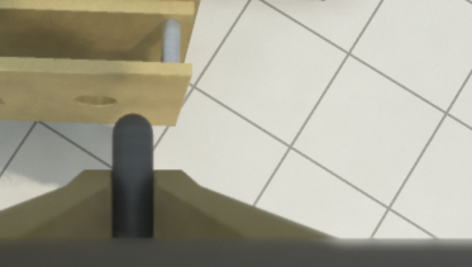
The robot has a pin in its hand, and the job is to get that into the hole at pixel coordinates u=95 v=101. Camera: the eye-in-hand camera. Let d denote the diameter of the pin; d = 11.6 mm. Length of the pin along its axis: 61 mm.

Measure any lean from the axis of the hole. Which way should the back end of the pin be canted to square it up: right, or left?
It should be canted left.
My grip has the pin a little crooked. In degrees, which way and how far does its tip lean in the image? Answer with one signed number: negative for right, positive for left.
2°
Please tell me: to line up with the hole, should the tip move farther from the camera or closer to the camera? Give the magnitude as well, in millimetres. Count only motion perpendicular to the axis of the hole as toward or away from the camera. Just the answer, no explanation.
13.1 mm farther
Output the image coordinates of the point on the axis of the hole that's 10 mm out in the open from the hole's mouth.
[94, 133]
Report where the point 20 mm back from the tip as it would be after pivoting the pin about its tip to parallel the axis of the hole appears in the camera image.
[130, 184]
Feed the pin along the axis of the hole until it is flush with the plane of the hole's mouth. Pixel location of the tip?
[133, 91]
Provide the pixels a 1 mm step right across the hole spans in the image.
3.3
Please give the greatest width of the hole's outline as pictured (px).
42
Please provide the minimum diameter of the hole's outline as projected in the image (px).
11
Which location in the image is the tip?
[132, 114]
